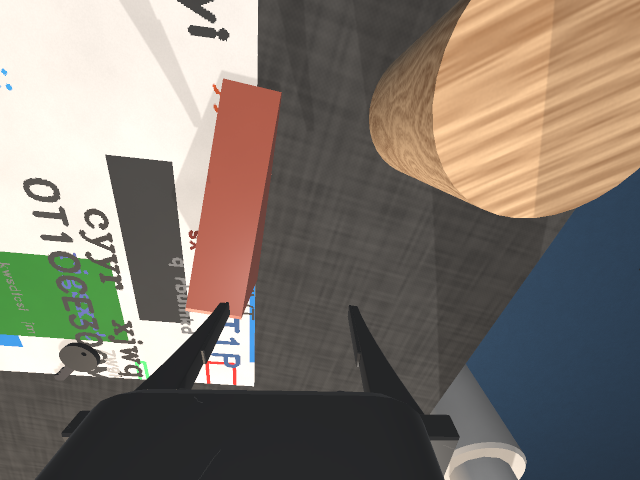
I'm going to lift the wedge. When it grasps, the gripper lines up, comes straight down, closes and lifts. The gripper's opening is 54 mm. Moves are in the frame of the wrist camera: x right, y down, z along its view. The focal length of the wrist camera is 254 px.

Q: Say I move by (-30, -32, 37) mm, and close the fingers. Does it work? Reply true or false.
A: true

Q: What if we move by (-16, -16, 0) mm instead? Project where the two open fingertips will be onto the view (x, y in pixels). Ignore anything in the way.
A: (195, 273) and (314, 276)

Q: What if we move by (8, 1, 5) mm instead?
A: (250, 307) and (363, 309)

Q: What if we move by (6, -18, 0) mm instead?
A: (243, 268) and (361, 271)

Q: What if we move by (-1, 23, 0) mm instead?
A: (227, 358) and (345, 361)
